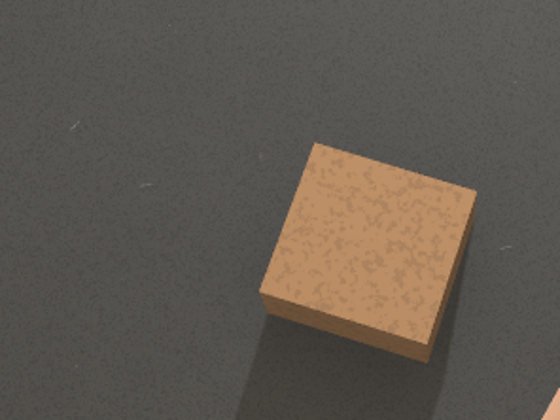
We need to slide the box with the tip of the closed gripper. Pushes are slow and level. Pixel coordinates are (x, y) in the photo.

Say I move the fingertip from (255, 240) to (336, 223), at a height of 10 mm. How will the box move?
It slides, and turns clockwise by about 20° (seen from above).
